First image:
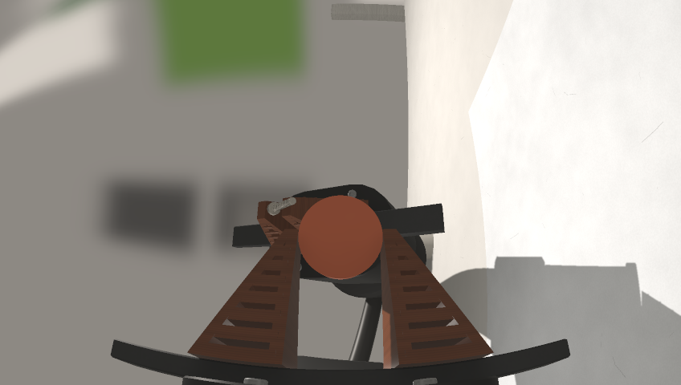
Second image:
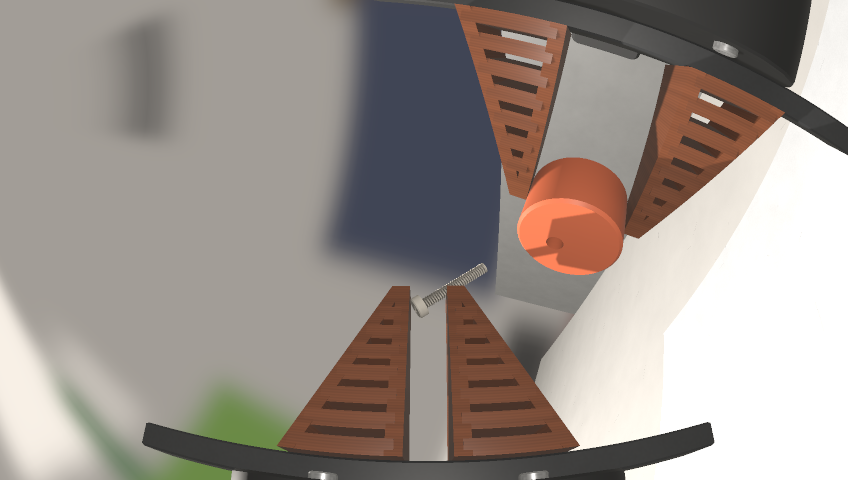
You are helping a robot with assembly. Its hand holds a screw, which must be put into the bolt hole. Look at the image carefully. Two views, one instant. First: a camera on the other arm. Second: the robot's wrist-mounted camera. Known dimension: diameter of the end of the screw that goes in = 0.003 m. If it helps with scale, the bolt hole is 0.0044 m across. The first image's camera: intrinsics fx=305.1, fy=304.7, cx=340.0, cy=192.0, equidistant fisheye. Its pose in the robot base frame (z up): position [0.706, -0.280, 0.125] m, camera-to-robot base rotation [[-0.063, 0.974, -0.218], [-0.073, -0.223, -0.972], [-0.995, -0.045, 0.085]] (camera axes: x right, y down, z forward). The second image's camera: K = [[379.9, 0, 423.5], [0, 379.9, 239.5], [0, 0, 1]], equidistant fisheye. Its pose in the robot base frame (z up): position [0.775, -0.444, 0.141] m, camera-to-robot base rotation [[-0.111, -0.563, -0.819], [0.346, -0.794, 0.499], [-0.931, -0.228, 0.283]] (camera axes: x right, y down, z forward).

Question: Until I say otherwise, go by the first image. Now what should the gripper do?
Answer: Swing the screw's tail end 33 degrees right and 3 degrees down in the image, pivoting on its leading end. Move the screw 15.4 mm right and 14.9 mm down in the image. Then guide it straight in.
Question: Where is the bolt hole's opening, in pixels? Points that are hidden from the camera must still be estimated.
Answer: (332, 237)
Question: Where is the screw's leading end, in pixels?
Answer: (292, 200)
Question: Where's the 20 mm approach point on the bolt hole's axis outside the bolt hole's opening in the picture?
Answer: (333, 244)
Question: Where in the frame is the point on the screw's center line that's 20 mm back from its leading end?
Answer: (274, 208)
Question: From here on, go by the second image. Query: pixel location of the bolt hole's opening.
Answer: (554, 243)
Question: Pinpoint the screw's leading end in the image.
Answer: (484, 267)
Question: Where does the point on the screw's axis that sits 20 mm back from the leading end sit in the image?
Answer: (421, 305)
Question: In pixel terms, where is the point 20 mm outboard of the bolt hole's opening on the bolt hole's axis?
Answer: (533, 312)
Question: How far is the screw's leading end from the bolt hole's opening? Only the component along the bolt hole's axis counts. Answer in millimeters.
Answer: 3.5 mm
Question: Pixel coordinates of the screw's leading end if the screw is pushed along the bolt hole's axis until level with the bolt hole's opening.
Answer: (488, 257)
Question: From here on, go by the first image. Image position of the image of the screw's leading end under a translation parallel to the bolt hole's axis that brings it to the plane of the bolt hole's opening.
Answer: (291, 198)
